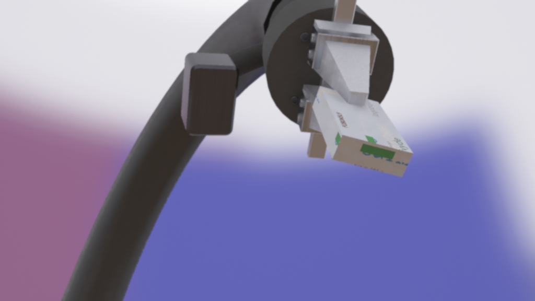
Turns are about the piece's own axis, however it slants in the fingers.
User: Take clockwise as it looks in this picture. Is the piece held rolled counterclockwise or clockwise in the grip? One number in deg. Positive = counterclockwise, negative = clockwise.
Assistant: -10
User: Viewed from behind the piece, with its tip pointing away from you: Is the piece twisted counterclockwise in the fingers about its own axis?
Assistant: yes
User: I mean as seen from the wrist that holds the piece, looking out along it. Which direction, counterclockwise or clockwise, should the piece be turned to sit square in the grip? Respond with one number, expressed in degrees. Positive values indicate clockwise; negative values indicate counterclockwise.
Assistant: +10
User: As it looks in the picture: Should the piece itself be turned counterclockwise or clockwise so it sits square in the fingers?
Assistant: counterclockwise
